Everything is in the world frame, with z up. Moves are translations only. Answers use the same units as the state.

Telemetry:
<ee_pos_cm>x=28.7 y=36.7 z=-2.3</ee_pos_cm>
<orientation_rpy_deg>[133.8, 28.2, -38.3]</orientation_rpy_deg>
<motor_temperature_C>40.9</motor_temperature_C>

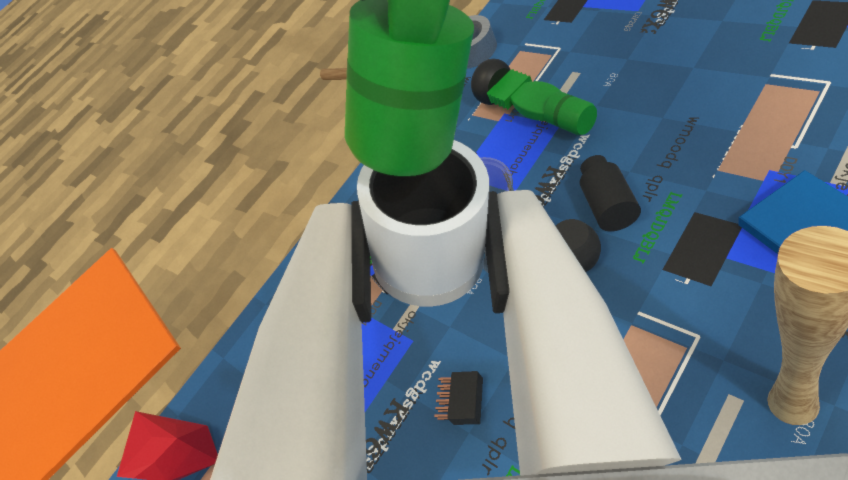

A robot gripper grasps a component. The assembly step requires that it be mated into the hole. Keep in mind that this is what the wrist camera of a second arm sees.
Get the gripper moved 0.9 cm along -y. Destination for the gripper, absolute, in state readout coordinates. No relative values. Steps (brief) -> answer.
Now at x=28.7 y=36.7 z=-2.3
Move by x=0.0 y=-0.9 z=0.0
x: 28.7 + 0.0 = 28.7
y: 36.7 - 0.9 = 35.8
z: -2.3 + 0.0 = -2.3
Answer: x=28.7 y=35.8 z=-2.3
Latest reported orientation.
[133.8, 28.2, -38.3]
